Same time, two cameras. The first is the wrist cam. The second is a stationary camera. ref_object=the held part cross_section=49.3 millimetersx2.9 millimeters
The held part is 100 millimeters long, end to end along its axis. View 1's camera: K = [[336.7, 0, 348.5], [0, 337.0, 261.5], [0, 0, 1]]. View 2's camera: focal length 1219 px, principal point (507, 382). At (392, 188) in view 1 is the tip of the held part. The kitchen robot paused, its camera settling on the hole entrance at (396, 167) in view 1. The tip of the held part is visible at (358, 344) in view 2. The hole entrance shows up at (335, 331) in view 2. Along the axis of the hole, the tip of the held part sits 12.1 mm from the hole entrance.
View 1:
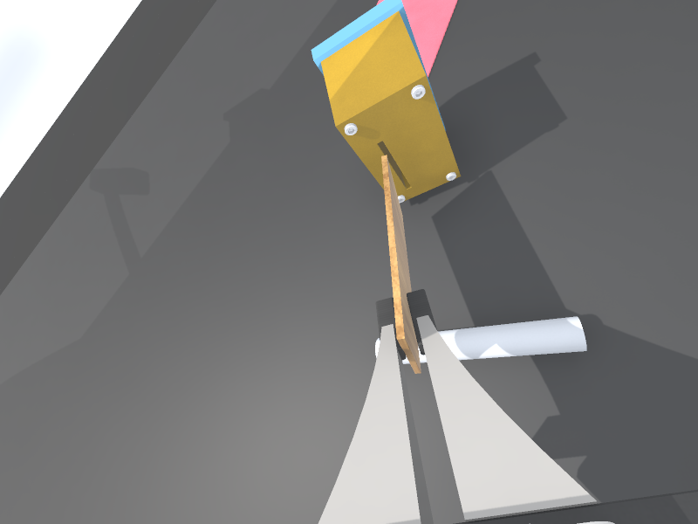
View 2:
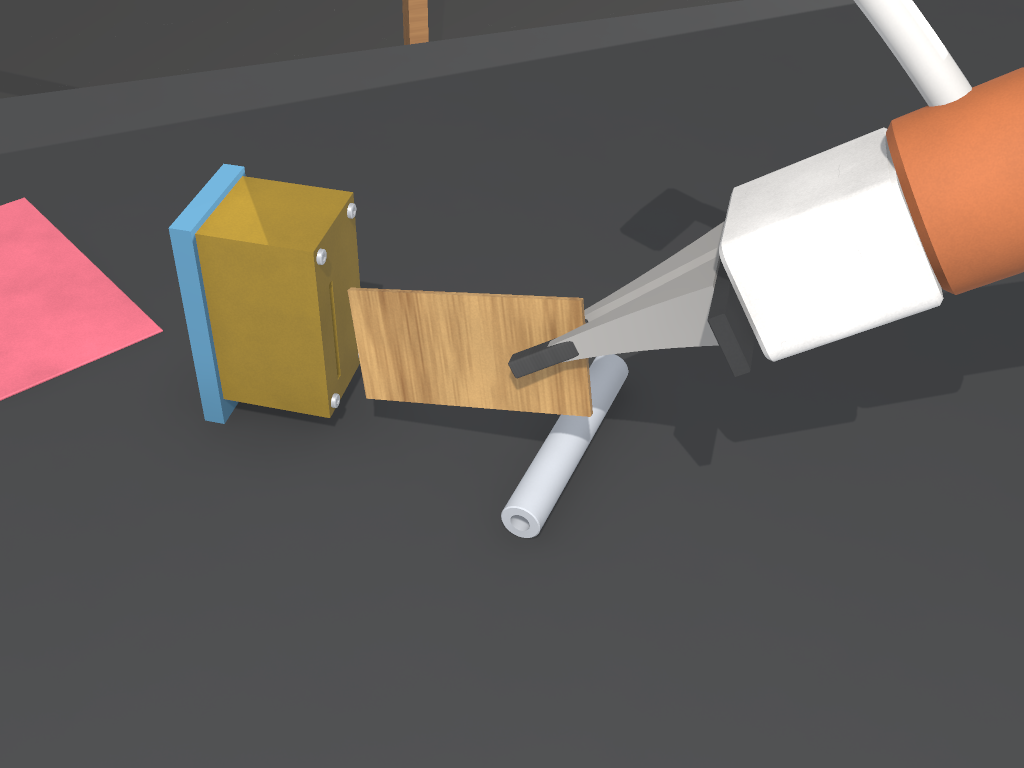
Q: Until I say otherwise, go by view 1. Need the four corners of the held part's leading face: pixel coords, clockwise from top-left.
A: (381, 156), (386, 154), (402, 214), (397, 215)

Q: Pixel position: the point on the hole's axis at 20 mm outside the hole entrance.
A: (404, 195)

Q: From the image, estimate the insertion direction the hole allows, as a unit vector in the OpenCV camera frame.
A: [-0.18, -0.89, 0.42]

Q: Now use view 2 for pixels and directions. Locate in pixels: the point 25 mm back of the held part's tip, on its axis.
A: (412, 347)

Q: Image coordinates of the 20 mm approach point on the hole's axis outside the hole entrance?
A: (380, 339)

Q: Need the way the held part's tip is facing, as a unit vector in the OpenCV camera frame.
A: [-0.93, -0.07, 0.37]

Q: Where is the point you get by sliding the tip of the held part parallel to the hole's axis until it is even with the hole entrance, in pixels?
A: (330, 339)

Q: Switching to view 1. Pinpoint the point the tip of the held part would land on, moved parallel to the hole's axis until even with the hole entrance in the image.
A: (388, 172)

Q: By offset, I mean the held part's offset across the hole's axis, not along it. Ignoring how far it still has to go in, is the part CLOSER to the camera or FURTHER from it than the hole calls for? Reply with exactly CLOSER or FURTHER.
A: FURTHER

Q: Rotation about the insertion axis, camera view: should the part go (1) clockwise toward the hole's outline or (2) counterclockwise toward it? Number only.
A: 2

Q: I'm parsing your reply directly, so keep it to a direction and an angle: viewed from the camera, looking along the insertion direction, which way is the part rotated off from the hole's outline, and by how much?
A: clockwise 11.3°

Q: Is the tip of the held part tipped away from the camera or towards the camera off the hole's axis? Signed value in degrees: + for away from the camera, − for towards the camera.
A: 10.3

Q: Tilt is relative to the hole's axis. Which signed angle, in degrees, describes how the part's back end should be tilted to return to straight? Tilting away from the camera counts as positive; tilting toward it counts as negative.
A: +10.3°
